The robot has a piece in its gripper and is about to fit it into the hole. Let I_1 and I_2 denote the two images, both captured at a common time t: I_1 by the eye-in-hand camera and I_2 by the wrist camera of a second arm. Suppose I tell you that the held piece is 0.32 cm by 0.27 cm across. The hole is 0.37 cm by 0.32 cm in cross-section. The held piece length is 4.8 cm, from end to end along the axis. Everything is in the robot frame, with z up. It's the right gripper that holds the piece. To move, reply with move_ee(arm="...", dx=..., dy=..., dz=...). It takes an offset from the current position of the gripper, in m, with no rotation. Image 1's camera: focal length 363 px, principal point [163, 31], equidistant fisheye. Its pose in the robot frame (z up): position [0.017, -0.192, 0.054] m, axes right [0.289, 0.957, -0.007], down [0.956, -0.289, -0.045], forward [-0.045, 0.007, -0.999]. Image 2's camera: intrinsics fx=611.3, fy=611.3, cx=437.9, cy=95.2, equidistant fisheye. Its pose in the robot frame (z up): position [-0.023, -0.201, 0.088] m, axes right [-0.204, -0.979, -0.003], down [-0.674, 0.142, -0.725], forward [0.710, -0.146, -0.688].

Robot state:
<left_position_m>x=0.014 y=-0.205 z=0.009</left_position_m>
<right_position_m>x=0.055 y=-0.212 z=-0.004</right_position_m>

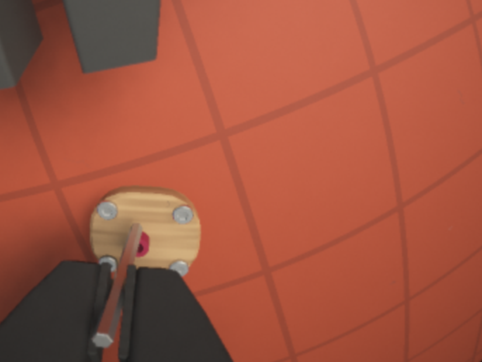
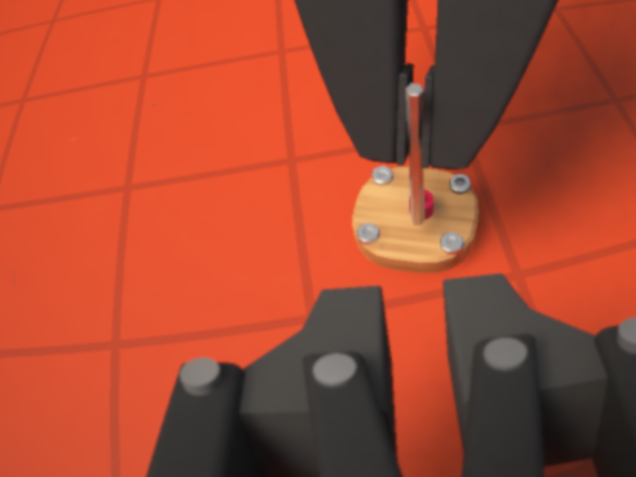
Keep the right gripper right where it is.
move_ee(arm="right", dx=0.000, dy=0.000, dz=0.000)
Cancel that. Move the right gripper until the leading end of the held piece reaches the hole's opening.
move_ee(arm="right", dx=0.007, dy=-0.002, dz=-0.001)
